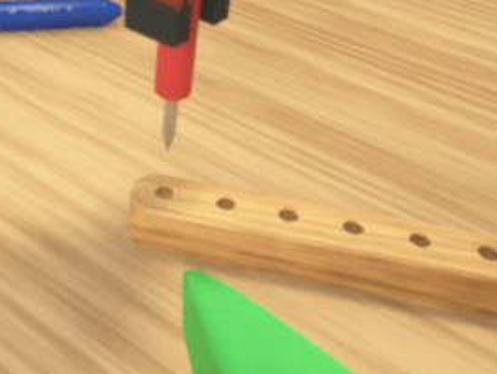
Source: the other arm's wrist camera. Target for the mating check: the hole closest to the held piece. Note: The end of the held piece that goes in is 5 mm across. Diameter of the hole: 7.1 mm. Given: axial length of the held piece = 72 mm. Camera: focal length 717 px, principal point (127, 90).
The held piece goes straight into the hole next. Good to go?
Yes. It's lined up and straight, so guide it straight in.
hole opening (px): (164, 191)
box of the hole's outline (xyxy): [155, 185, 174, 197]
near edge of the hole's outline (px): (164, 197)
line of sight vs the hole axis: 50 degrees
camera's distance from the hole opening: 27.1 cm
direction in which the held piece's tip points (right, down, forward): [-0.05, 0.85, 0.53]

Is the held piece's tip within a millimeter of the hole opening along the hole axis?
no
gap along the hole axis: 18.7 mm
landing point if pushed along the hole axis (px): (163, 190)
